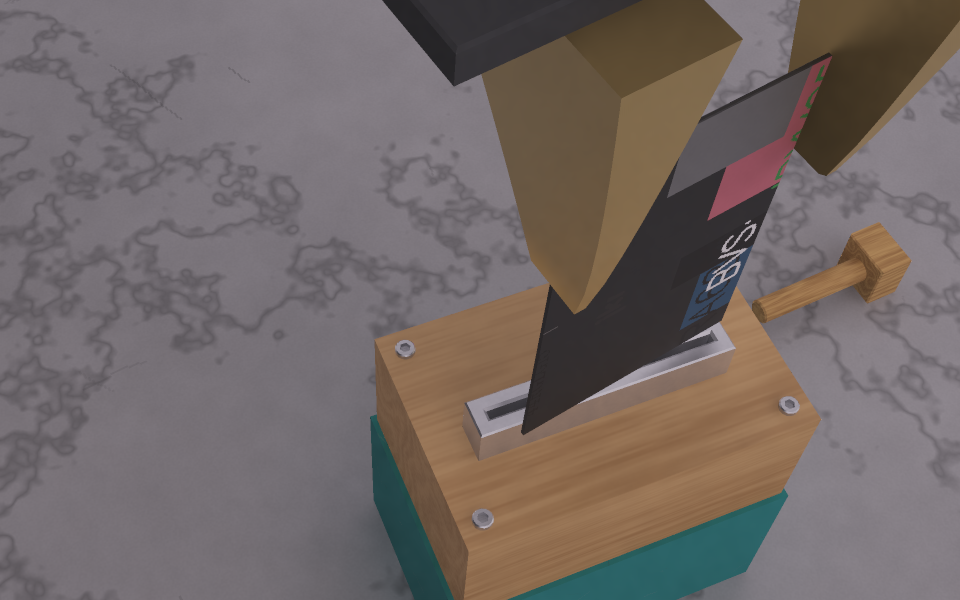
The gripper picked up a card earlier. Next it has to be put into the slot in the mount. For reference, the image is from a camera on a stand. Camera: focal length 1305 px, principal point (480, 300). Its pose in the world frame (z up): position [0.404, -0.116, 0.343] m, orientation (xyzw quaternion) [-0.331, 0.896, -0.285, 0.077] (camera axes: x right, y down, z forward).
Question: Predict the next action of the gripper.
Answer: Roll the card 11 deg clockwise, as seen from its top. Move the card 4.5 mm left and 1.5 mm away from the camera. Then slide it straight in.
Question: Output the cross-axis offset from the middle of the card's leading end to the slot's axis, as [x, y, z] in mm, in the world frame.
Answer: [4.7, 0.5, 0.0]
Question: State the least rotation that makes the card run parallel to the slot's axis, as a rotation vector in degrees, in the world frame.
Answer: [1, 2, 0]
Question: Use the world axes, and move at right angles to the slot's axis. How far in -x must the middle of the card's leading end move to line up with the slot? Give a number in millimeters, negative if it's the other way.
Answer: -4.7
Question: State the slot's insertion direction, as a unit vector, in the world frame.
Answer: [0.00, 0.00, -1.00]
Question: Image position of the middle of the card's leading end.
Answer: (624, 375)
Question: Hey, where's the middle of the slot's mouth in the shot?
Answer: (603, 374)
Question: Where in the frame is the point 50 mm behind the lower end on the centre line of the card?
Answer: (666, 243)
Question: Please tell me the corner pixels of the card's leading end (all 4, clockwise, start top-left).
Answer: (526, 429), (714, 320), (716, 323), (528, 432)
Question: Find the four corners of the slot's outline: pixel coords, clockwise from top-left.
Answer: (487, 409), (709, 332), (713, 340), (491, 417)
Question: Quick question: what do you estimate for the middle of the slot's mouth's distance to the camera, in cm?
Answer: 28.9 cm
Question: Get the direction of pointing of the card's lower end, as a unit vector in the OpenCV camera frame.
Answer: [-0.06, 0.53, 0.84]
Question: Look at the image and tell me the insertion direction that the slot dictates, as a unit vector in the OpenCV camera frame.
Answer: [-0.05, 0.56, 0.83]
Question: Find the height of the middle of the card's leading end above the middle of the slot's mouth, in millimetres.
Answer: 4.2 mm
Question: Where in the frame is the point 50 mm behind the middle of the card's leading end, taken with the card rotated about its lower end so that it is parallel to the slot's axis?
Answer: (662, 236)
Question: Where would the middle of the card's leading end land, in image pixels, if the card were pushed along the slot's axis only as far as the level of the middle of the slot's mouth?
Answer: (621, 384)
